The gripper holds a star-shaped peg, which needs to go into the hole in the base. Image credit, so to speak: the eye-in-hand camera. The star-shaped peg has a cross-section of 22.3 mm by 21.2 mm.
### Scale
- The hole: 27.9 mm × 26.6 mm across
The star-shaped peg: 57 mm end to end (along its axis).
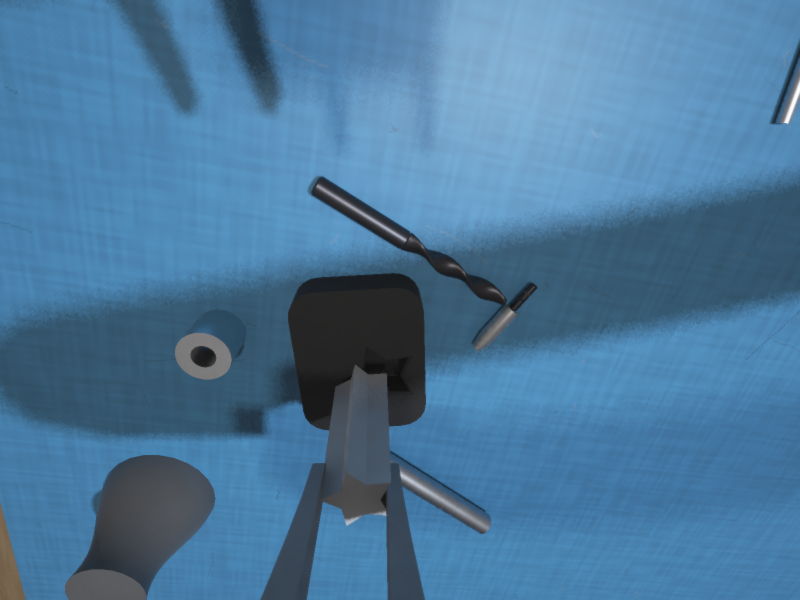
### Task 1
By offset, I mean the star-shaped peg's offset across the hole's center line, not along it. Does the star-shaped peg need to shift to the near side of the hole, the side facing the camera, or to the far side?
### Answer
near
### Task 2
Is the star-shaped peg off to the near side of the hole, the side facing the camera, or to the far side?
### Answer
far
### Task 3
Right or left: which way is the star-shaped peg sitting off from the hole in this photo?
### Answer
left
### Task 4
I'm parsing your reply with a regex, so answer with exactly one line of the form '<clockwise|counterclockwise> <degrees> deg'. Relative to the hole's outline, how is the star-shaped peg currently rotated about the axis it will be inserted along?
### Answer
clockwise 5 deg
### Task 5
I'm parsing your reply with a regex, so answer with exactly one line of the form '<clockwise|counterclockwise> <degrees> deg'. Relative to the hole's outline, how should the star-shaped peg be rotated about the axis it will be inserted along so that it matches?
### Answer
counterclockwise 5 deg
